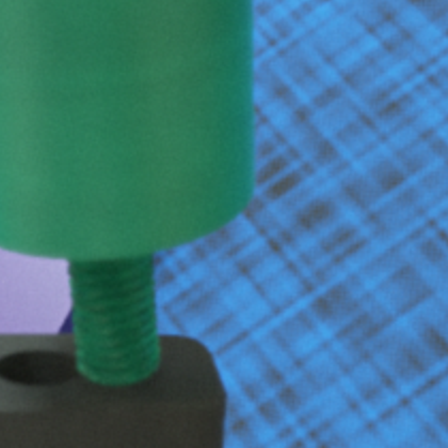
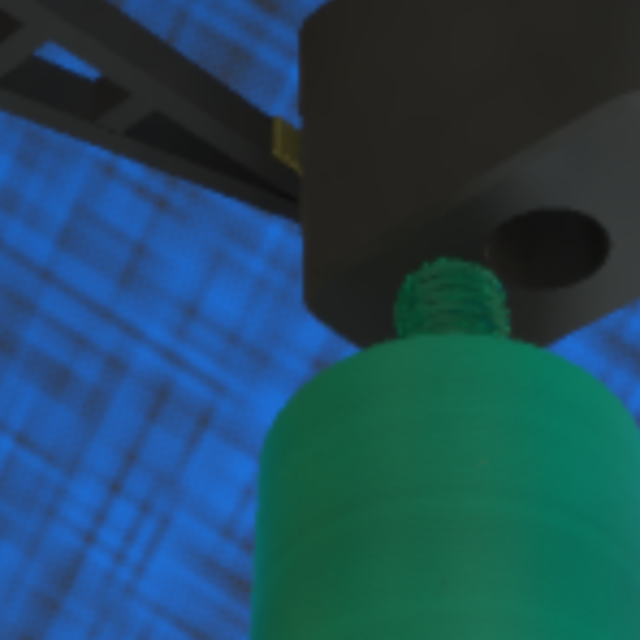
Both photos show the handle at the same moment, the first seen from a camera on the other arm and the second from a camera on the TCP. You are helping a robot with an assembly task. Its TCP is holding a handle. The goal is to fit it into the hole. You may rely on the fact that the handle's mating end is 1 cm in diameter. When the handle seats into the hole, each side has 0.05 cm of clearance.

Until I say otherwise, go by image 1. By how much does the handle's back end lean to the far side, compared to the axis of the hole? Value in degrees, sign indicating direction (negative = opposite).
-11

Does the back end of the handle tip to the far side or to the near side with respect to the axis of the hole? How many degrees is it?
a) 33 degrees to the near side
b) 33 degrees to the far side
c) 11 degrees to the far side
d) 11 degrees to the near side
d

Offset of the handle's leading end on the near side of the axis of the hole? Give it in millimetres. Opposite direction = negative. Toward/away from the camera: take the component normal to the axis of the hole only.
1.0

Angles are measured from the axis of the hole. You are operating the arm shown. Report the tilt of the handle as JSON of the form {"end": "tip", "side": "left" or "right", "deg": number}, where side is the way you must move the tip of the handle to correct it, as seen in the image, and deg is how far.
{"end": "tip", "side": "left", "deg": 6}

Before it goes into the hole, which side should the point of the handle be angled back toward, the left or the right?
It should be angled back toward the left.
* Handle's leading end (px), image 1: [118, 363]
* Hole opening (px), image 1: [37, 367]
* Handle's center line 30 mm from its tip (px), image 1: [99, 126]
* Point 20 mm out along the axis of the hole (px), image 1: [37, 206]
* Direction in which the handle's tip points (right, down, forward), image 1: [0.10, 0.86, 0.50]
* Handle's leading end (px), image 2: [451, 300]
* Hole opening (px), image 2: [547, 250]
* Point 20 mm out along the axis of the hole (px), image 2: [561, 443]
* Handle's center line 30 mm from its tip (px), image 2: [453, 548]
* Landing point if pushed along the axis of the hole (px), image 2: [451, 290]
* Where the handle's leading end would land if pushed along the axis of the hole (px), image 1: [118, 371]

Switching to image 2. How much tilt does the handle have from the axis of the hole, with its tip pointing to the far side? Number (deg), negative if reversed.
12

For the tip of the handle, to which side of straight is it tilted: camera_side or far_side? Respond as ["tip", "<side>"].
["tip", "far_side"]

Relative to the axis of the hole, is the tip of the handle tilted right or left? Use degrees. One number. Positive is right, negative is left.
1
